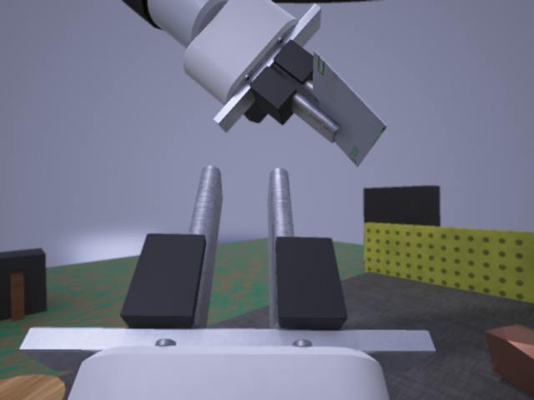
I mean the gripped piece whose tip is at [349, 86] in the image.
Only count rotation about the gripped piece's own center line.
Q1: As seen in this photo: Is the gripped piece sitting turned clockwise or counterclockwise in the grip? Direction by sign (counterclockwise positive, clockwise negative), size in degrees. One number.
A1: -9
